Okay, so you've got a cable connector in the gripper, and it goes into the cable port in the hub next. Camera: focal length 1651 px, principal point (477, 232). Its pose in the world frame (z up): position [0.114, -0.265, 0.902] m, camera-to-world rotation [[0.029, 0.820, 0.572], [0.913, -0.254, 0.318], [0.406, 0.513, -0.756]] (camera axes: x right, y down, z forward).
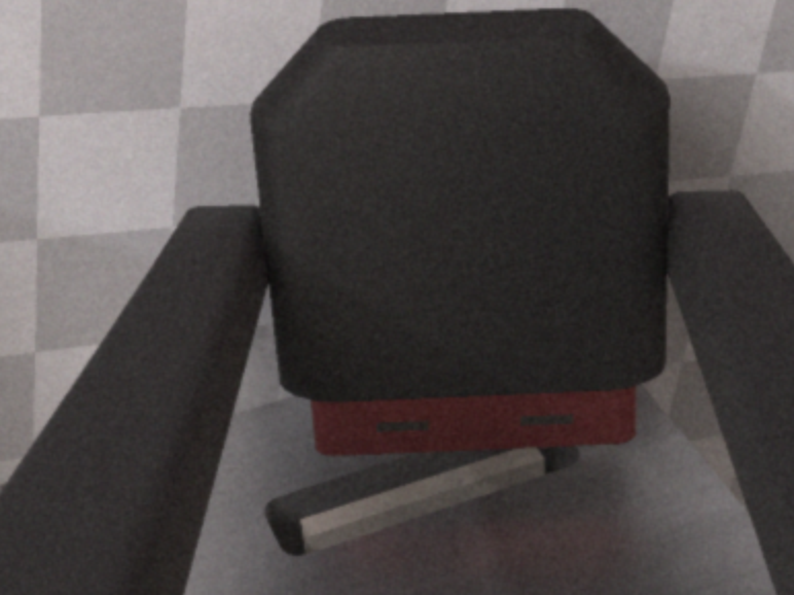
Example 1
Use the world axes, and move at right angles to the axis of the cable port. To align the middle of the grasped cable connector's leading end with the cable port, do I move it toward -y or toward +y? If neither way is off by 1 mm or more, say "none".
-y
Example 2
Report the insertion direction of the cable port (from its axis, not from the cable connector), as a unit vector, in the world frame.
[1.00, 0.00, 0.00]
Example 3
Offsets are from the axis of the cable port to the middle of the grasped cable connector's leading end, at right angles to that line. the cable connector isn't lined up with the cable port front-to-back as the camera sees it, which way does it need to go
forward, toward the camera
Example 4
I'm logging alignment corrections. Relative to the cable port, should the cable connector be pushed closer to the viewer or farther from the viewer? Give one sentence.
It should be pushed closer to the viewer.
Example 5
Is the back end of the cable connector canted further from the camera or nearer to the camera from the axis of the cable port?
further
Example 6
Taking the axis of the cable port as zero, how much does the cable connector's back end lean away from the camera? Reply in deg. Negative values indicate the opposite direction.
7.3
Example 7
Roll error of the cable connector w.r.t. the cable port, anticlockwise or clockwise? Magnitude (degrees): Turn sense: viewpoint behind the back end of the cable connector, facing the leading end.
22.7 degrees clockwise
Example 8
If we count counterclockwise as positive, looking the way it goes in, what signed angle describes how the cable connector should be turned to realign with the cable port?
22.7°
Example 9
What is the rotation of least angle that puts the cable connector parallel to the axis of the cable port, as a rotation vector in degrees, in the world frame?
[0, 7, 2]
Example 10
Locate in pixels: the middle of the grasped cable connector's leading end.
(475, 427)
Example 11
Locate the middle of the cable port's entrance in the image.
(424, 481)
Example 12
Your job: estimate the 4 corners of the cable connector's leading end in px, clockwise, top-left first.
(319, 411), (629, 397), (638, 445), (313, 459)
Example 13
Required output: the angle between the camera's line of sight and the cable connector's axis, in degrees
55.7
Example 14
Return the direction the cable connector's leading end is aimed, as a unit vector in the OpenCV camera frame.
[0.04, 0.89, 0.46]
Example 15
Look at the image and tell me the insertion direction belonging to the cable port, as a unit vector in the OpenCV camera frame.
[0.03, 0.82, 0.57]
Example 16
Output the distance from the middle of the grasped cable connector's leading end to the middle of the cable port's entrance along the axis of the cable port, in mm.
4.0
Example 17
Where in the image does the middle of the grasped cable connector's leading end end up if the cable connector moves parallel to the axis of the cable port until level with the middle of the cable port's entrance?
(476, 462)
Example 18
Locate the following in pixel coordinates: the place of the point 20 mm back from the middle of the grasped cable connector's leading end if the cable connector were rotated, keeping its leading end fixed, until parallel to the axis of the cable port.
(467, 237)
